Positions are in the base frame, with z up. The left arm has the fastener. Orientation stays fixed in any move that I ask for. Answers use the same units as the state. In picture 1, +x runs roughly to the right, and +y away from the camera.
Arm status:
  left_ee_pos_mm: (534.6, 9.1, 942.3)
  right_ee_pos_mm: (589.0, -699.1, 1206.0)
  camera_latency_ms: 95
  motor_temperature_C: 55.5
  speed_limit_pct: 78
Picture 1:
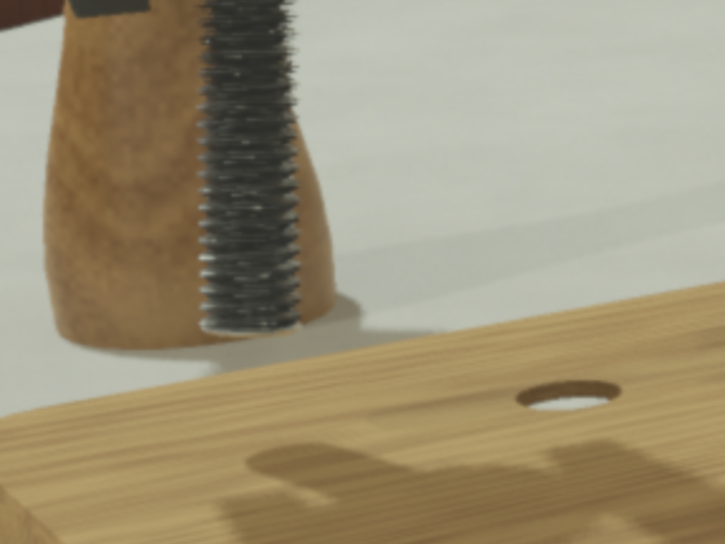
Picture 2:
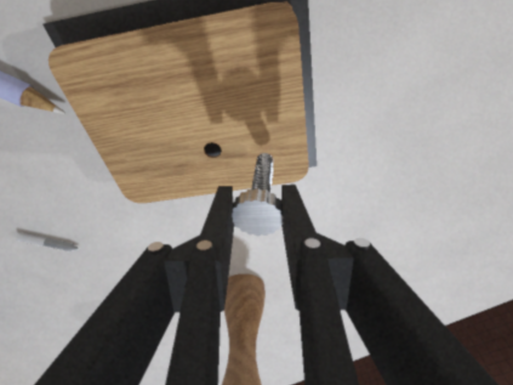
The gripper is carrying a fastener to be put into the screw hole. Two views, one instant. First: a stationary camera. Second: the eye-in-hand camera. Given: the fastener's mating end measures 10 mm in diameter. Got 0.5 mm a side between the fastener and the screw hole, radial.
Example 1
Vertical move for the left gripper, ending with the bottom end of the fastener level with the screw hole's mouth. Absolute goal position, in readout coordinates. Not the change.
(534.6, 9.1, 930.9)

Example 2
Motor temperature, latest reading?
55.5 C
